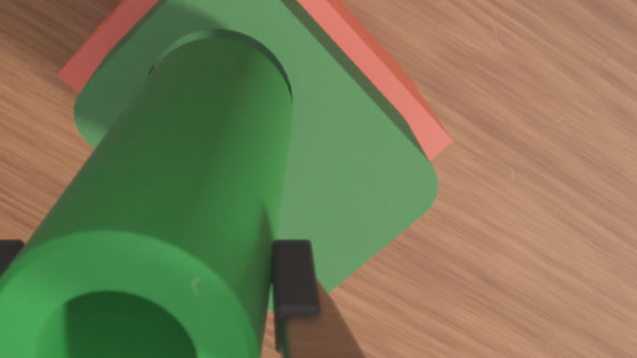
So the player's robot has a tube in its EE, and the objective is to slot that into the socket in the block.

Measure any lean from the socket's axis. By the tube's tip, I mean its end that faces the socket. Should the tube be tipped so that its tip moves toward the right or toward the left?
Its tip should move toward the left.
